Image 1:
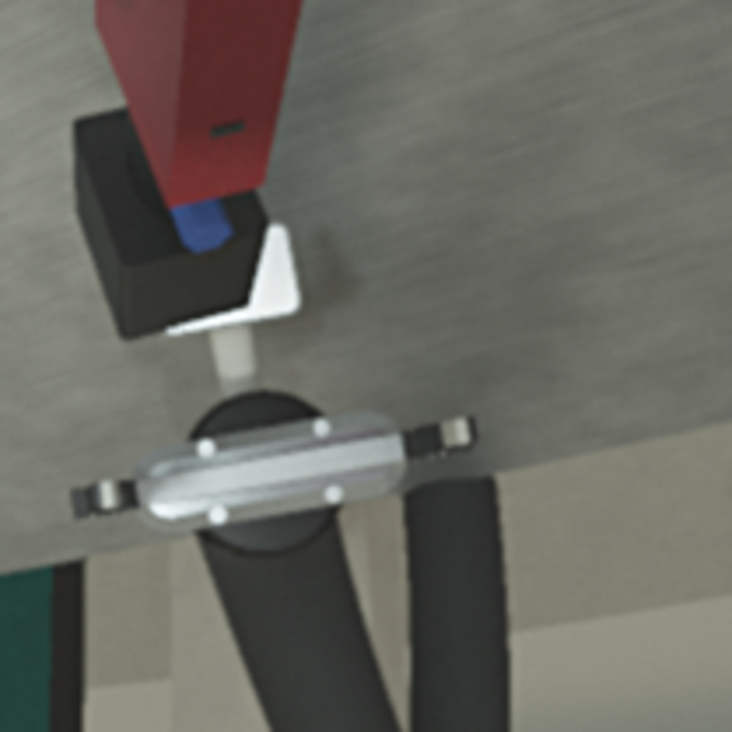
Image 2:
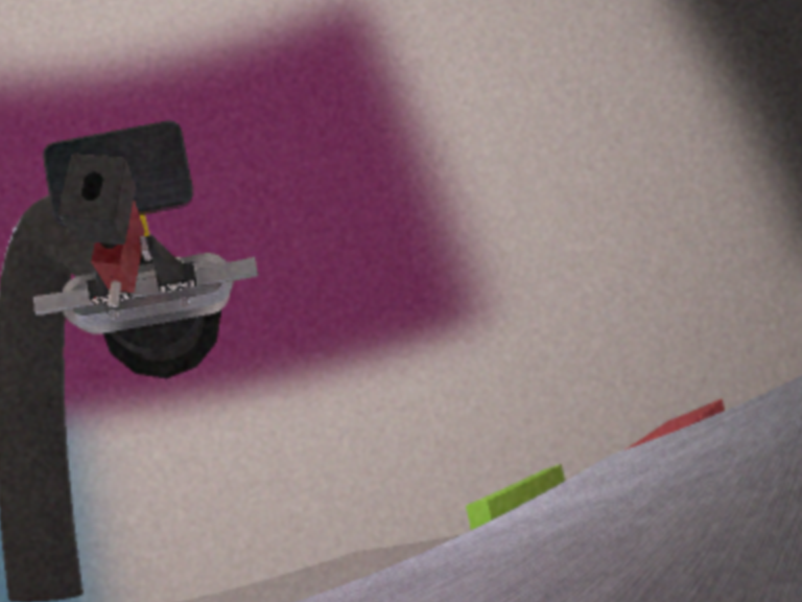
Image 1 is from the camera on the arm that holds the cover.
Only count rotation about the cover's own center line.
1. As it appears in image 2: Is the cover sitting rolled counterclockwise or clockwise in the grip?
clockwise
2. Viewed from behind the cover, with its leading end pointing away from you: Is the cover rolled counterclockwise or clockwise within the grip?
counterclockwise
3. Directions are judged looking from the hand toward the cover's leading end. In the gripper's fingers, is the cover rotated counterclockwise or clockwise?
counterclockwise
